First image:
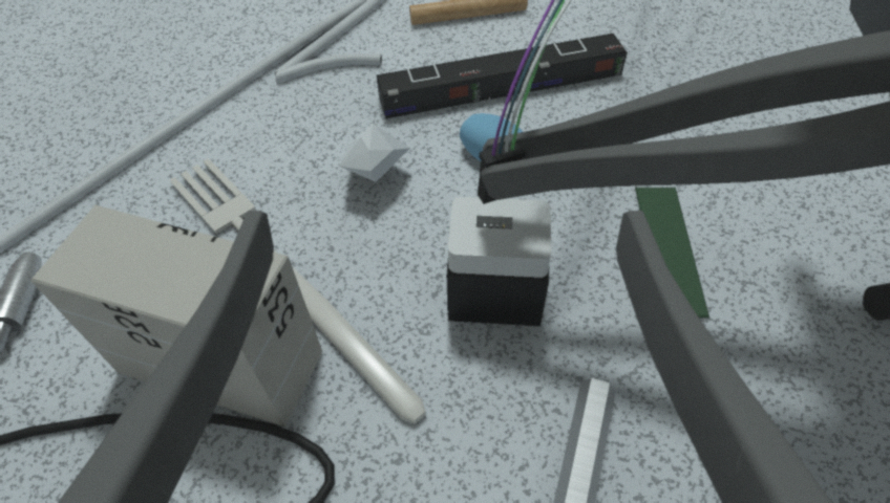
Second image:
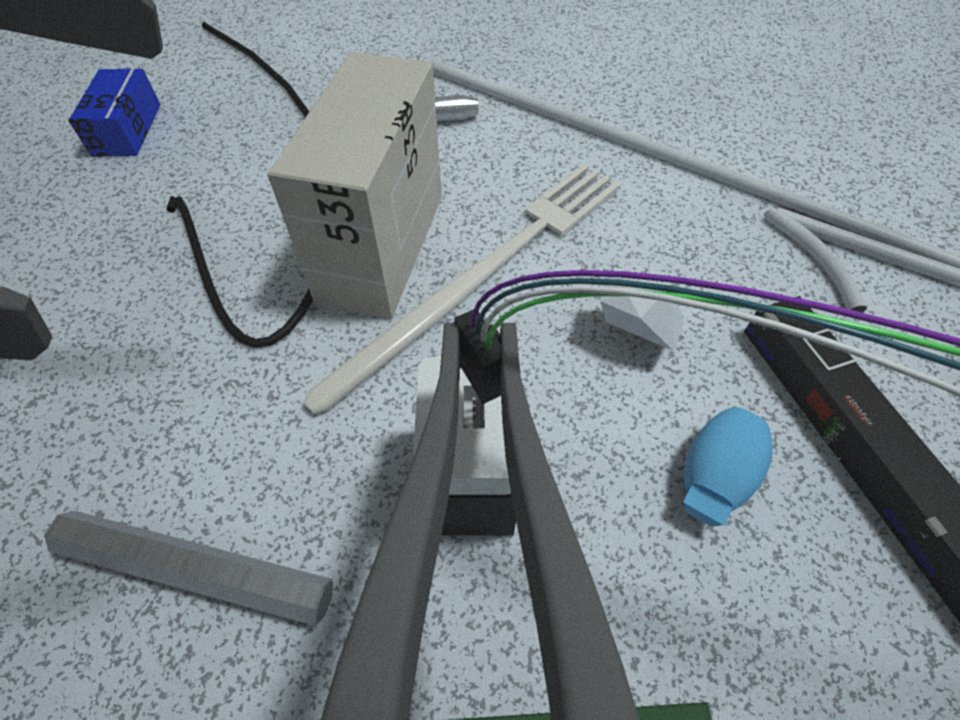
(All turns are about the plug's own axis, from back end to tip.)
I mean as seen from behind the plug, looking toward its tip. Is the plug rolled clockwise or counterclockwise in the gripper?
counterclockwise

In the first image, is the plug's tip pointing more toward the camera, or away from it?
away

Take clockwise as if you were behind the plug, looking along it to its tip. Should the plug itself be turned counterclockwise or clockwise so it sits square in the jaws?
clockwise
